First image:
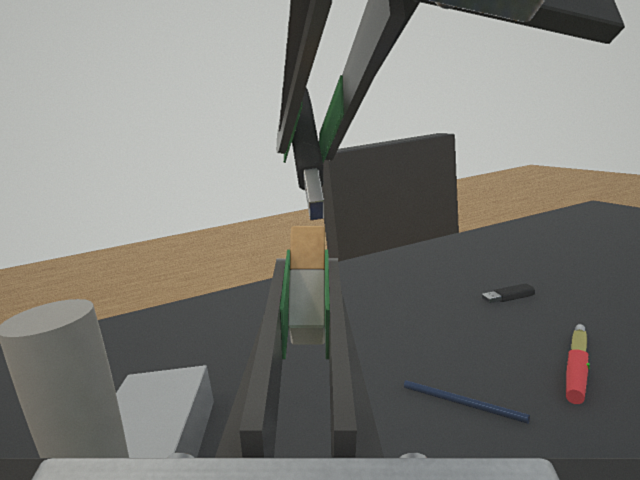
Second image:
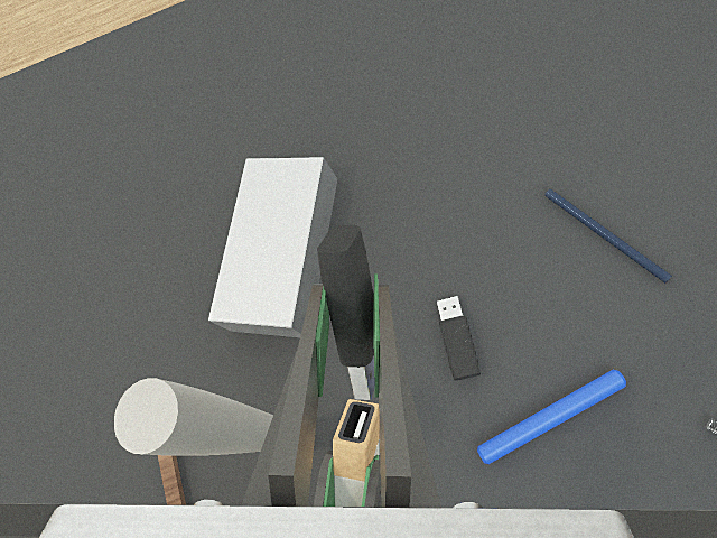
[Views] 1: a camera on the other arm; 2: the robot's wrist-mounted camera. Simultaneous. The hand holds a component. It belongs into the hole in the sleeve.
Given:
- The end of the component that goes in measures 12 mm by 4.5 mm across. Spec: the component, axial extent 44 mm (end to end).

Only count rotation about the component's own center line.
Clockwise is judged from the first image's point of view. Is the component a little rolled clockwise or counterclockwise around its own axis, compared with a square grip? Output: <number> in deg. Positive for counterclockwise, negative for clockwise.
14
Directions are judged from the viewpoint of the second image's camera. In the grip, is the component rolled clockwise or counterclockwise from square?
Clockwise
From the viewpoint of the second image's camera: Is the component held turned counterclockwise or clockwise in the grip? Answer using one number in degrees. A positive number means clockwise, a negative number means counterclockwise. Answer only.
14
